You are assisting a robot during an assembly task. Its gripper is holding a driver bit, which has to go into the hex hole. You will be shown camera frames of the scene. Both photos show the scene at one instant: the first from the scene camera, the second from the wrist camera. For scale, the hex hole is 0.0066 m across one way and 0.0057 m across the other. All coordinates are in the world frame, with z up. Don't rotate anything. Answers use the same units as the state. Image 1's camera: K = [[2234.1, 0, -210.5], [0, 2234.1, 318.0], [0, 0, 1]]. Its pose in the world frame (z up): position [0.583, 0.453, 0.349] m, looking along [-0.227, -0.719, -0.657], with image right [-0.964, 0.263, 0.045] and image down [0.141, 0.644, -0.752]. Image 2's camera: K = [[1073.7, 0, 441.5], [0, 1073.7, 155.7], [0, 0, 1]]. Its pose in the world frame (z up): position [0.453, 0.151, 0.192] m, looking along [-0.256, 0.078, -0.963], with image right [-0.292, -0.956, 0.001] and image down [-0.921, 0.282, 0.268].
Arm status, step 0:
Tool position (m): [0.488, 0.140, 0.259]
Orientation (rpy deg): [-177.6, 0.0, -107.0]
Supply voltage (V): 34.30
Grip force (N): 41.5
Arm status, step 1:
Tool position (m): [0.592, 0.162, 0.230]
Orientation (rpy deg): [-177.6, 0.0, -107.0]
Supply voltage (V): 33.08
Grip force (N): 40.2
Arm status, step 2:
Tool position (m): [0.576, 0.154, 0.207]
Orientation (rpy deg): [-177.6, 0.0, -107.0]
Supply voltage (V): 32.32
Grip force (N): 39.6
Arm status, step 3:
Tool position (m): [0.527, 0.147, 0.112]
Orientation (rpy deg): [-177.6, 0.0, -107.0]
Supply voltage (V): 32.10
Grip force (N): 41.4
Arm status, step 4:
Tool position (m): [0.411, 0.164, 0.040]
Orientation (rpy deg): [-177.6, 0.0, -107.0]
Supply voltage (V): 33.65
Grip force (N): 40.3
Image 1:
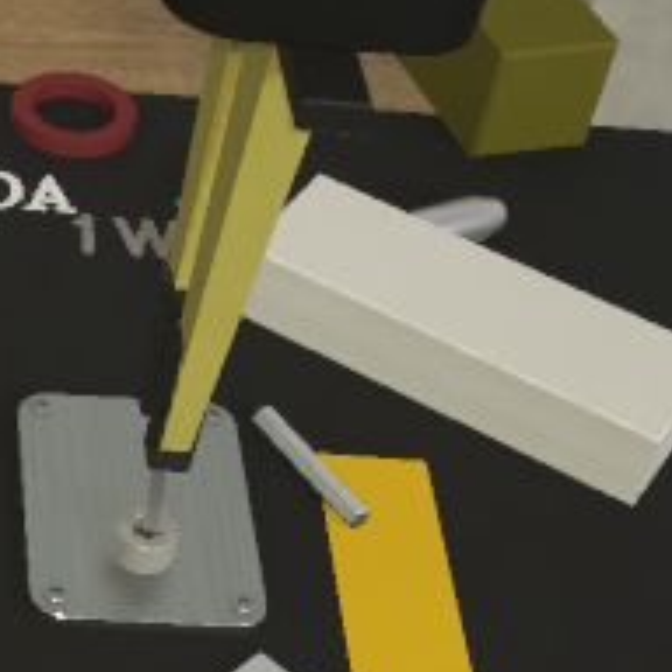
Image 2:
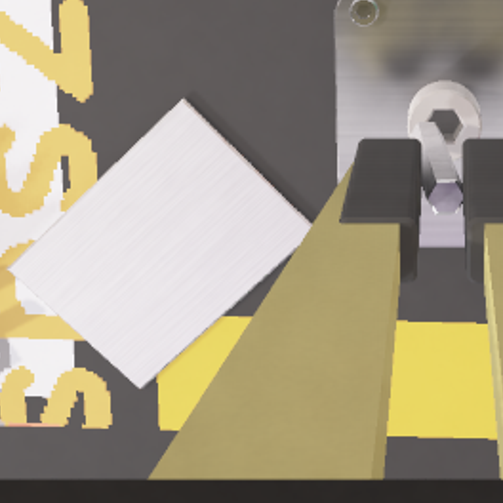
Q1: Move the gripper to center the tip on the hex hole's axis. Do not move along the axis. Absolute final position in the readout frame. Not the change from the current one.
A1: [0.411, 0.161, 0.040]
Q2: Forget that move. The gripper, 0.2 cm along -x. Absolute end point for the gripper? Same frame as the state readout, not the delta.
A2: [0.409, 0.164, 0.040]
